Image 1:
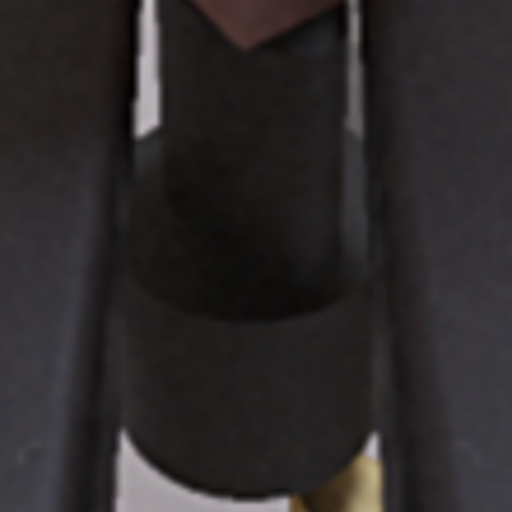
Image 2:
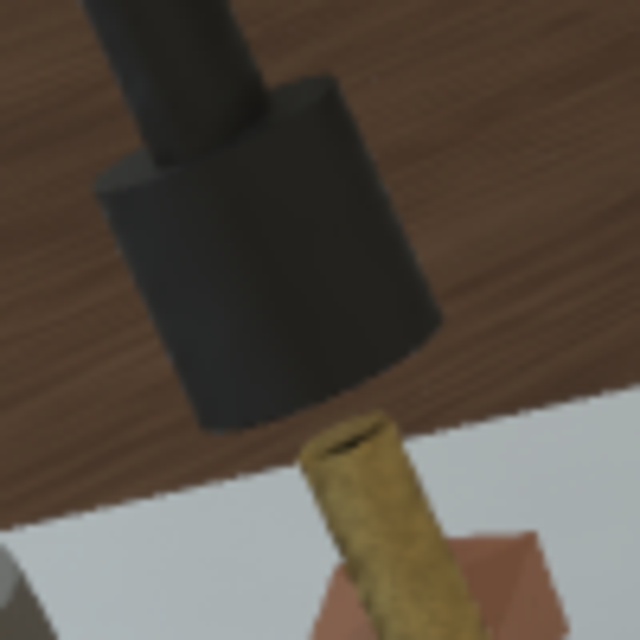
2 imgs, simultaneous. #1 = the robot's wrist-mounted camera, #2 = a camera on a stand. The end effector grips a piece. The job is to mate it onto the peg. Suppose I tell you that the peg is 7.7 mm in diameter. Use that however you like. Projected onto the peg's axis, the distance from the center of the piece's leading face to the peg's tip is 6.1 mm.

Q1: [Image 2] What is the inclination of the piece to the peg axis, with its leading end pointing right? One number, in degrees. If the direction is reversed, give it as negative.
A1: 0

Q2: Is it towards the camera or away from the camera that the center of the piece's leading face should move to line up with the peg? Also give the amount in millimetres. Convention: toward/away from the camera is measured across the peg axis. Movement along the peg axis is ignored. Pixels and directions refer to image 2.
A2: 7.9 mm away

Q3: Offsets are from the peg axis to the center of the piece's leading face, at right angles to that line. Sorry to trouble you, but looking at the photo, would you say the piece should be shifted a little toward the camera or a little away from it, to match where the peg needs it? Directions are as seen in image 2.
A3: away
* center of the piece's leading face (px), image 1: x=249, y=388
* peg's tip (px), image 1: x=343, y=489
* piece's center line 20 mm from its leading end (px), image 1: x=249, y=199
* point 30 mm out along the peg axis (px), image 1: x=357, y=208
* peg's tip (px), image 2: x=341, y=433
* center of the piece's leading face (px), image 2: x=323, y=374
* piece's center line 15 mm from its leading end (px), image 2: x=238, y=187
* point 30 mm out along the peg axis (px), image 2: x=175, y=64
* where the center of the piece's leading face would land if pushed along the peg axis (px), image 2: x=357, y=450
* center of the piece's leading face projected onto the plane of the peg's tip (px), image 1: x=249, y=439
